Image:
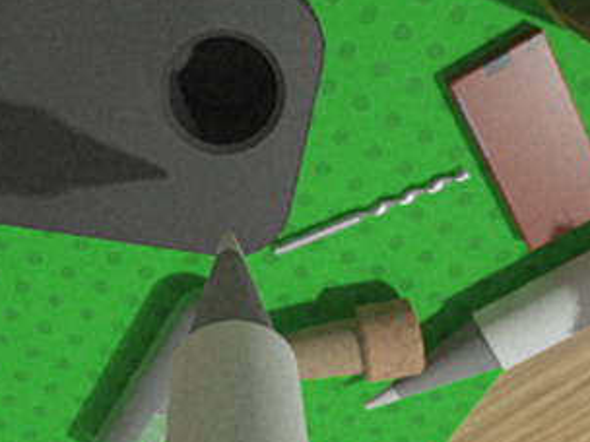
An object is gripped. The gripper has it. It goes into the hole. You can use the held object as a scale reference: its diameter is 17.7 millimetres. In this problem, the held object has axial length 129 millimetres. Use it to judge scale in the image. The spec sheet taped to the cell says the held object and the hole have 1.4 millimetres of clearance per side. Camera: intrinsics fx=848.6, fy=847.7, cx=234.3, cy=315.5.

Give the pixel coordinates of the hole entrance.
(223, 94)
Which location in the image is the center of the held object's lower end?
(228, 234)
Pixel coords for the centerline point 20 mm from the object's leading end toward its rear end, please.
(230, 297)
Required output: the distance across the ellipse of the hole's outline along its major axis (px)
111
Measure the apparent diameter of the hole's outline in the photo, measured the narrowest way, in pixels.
109
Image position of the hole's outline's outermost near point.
(220, 37)
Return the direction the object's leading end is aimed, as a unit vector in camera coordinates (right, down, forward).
[-0.02, -0.57, 0.82]
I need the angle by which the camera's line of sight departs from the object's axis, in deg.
29
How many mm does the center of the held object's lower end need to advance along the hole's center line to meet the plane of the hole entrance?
20.0 mm
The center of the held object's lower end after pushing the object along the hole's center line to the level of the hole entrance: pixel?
(226, 191)
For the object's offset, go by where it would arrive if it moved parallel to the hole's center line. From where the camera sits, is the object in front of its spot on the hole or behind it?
behind
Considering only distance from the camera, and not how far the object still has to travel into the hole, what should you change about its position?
Move it closer to the camera
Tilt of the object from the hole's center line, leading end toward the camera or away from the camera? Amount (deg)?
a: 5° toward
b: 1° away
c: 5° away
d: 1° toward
a
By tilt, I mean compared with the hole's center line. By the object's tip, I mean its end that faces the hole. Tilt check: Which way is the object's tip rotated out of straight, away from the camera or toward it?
The tip is rotated 5° toward the camera.
